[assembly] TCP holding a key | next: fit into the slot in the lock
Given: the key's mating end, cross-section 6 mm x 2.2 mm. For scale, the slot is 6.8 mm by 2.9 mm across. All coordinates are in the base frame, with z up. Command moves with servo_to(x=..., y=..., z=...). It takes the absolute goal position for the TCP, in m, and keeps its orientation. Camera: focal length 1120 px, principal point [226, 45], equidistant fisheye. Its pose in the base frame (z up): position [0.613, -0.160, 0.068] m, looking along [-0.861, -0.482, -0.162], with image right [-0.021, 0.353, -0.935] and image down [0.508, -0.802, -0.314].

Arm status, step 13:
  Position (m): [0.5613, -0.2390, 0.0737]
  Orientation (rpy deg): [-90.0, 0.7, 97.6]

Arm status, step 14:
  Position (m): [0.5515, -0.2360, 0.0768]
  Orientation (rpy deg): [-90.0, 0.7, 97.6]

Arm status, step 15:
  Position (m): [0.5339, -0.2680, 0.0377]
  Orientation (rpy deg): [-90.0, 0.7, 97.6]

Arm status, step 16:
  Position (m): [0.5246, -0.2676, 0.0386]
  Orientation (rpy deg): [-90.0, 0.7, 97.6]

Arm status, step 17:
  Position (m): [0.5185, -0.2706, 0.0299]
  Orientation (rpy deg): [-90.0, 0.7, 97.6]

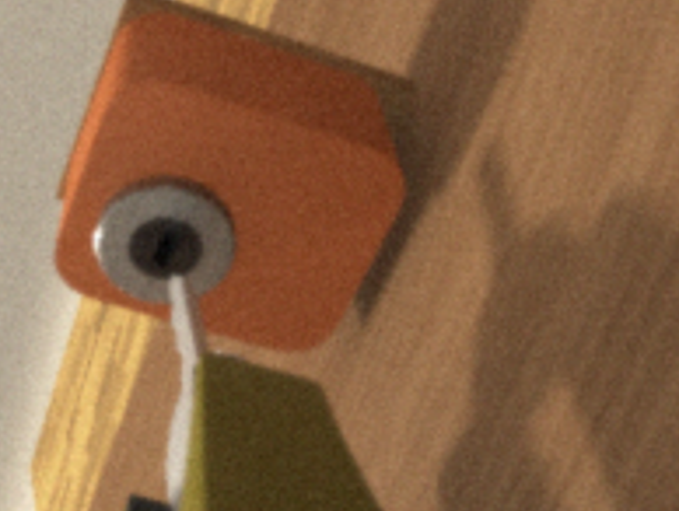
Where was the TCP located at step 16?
[0.5246, -0.2676, 0.0386]

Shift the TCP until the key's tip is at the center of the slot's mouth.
servo_to(x=0.5126, y=-0.2701, z=0.0324)
